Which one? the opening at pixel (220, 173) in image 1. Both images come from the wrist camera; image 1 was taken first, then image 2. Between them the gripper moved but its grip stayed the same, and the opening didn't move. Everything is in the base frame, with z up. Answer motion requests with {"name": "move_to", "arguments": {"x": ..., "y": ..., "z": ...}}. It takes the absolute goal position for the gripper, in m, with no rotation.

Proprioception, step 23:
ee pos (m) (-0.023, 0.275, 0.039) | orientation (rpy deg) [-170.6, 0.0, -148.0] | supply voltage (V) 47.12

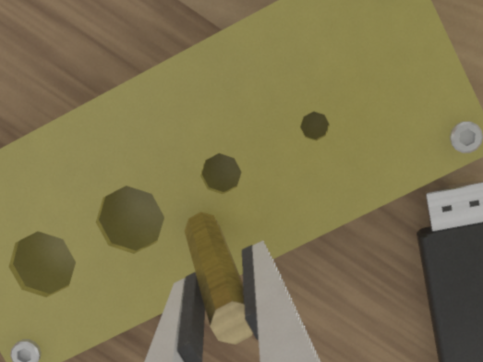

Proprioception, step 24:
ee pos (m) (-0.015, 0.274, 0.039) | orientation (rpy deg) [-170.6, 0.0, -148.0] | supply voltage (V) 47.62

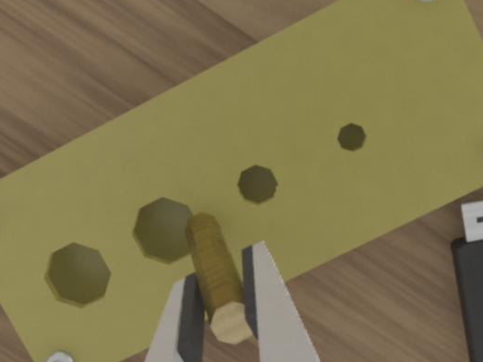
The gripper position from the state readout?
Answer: (-0.015, 0.274, 0.039)

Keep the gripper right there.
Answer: {"name": "move_to", "arguments": {"x": -0.015, "y": 0.274, "z": 0.039}}

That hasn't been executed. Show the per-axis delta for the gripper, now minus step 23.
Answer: (0.008, -0.001, 0.000)
